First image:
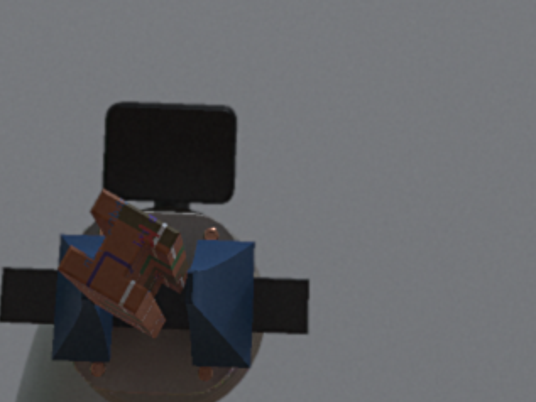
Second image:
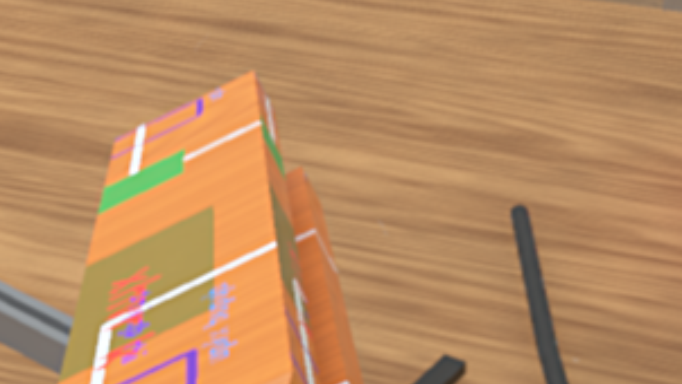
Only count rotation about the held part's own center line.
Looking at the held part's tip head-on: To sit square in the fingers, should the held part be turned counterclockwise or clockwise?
counterclockwise

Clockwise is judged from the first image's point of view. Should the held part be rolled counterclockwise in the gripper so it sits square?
yes

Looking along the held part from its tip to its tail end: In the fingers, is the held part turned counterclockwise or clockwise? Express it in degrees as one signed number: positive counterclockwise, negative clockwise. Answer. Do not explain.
-27
